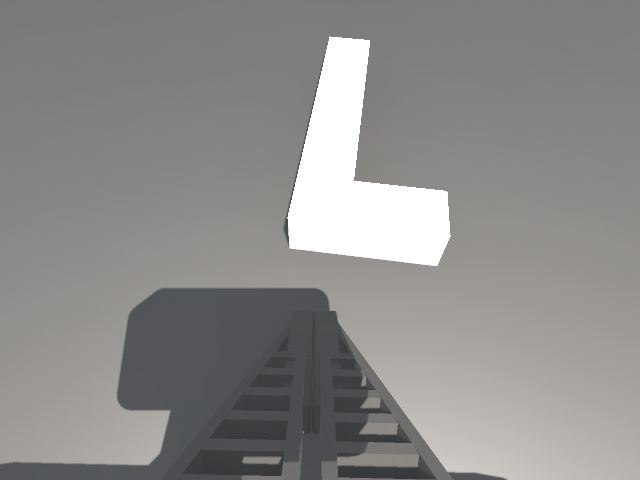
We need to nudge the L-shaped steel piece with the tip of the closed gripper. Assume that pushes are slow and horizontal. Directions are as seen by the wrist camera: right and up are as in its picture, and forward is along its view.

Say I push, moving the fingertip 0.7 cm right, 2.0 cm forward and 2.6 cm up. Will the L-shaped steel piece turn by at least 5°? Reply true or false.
false

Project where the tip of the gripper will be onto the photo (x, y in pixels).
(336, 228)
